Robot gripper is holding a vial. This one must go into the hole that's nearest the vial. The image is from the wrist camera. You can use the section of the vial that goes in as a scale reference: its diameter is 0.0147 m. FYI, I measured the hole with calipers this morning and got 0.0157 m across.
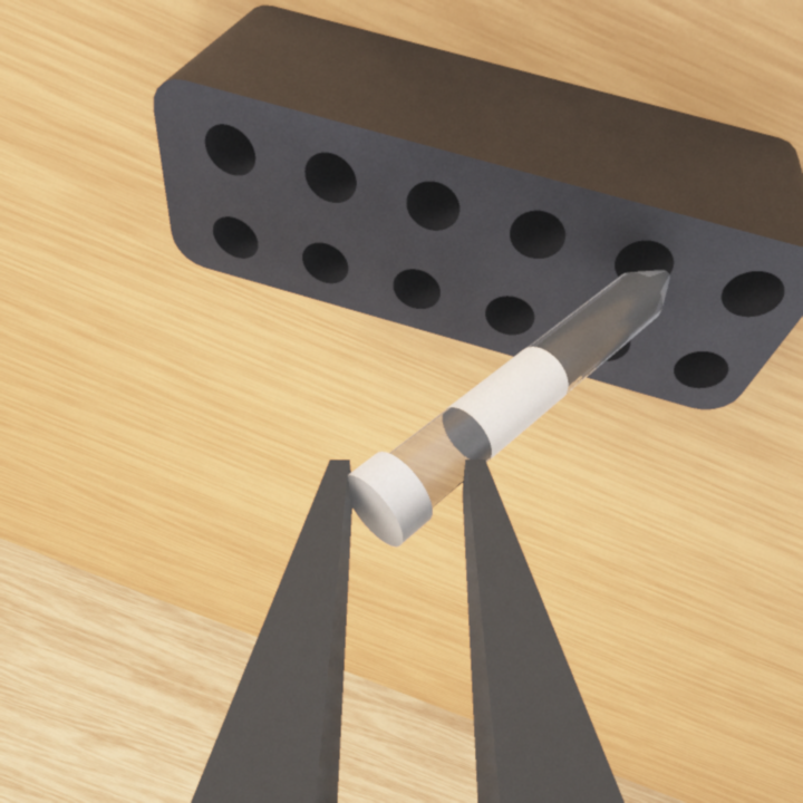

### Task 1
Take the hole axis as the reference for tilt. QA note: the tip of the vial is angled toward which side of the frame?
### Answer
Right
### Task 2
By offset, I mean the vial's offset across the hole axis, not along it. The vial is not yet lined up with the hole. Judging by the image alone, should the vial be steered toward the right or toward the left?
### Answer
Toward the left
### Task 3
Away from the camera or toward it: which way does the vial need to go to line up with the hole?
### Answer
toward
